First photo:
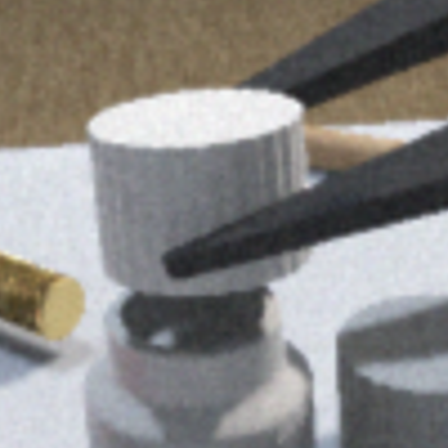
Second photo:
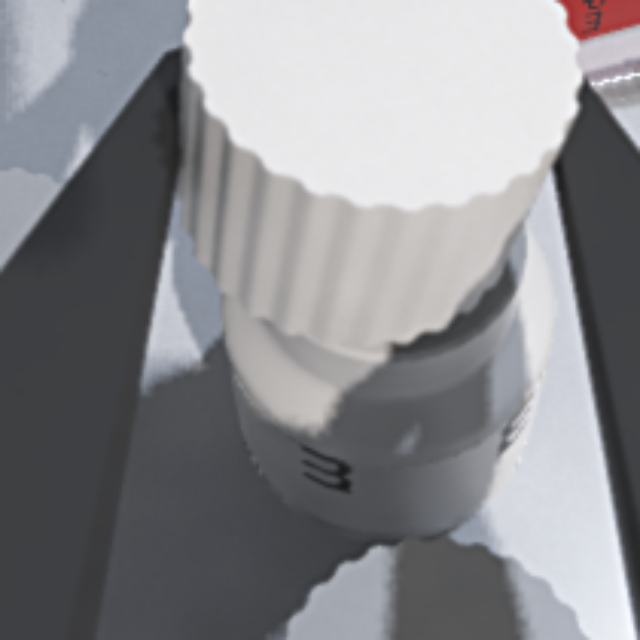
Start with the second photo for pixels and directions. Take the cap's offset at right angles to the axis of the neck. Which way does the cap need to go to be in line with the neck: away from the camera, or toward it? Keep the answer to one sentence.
It needs to go away from the camera.
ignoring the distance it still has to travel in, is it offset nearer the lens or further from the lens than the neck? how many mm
nearer the lens, 2 mm
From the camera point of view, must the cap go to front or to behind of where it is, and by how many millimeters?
To behind, 2 mm
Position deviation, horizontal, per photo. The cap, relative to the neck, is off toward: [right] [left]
Left
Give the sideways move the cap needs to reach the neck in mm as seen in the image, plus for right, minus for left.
+5 mm
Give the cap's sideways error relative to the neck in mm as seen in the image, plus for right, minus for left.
-5 mm
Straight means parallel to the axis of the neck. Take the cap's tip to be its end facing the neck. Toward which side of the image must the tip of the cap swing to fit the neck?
Right
